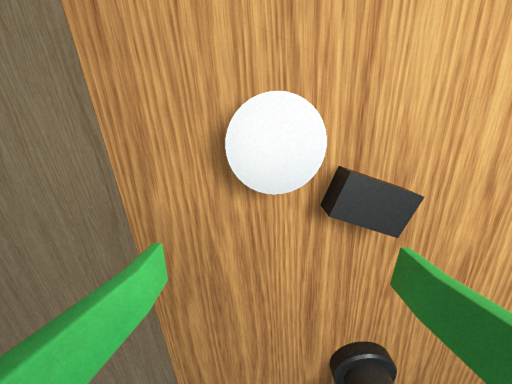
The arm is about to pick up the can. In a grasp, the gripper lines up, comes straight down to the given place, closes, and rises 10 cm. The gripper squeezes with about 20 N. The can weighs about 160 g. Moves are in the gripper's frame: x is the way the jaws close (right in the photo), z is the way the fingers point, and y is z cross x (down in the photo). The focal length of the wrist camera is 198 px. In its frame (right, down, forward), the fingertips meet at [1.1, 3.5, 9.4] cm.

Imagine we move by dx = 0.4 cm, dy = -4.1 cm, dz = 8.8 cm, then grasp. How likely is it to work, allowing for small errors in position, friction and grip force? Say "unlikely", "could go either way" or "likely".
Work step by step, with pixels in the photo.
Open fingertips: [211, 152] and [342, 153]
Their height above the table: 3.9 cm
Way in: clear.
Between the pads: nothing. They close 0.4 cm short of it.
Answer: unlikely

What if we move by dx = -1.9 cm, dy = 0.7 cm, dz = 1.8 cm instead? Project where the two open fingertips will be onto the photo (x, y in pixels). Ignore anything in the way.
[148, 252] and [337, 255]

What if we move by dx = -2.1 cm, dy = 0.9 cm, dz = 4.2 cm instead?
[164, 233] and [321, 235]

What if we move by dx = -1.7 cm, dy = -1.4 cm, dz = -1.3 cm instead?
[104, 254] and [380, 259]

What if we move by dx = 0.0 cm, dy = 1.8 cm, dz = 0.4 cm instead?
[172, 286] and [380, 291]

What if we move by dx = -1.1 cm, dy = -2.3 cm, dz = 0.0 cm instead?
[133, 218] and [381, 222]

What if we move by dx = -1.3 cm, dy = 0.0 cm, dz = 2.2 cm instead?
[160, 237] and [348, 241]

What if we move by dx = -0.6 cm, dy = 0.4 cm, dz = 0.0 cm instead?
[153, 269] and [378, 274]

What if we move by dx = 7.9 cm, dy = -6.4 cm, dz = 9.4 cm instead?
[302, 123] and [437, 124]
